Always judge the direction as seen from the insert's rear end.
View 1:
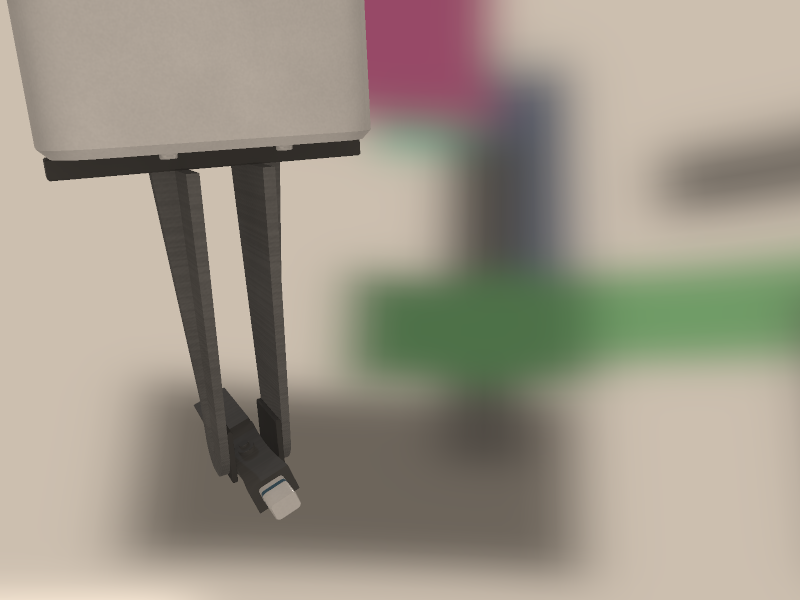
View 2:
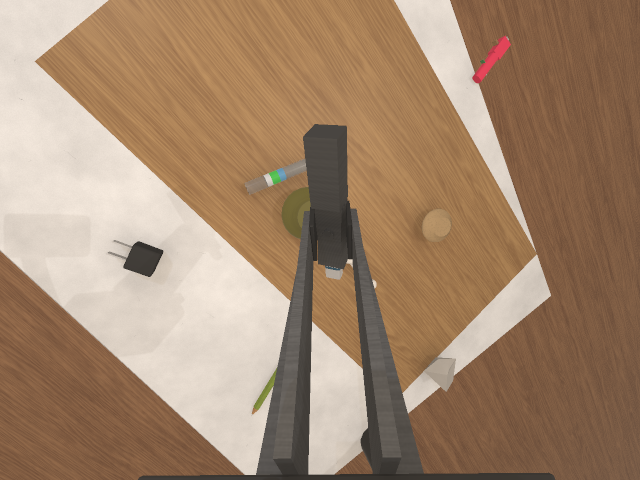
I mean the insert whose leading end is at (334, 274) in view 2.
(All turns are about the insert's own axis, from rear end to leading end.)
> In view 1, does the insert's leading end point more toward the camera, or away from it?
Toward

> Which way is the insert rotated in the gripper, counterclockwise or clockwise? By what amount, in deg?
Clockwise, 19°

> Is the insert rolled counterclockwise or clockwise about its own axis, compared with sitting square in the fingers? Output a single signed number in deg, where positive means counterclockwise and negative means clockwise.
-19

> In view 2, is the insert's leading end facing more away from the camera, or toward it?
Away
